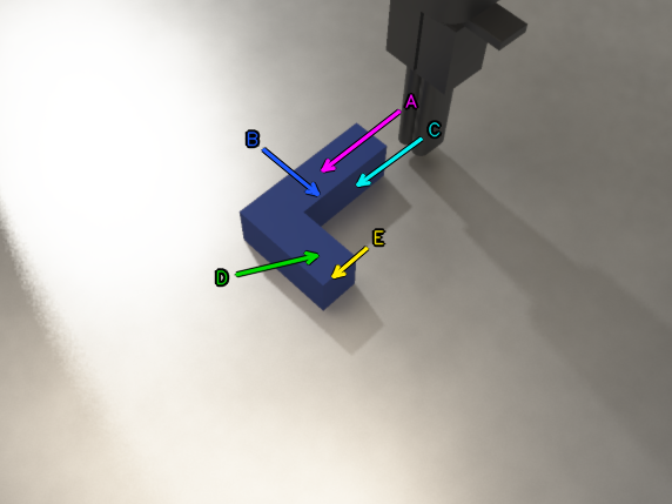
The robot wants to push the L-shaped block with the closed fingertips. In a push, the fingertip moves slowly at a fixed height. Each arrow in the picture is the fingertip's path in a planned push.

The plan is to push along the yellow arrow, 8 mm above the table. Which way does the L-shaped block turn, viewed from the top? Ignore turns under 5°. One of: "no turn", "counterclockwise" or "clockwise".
clockwise
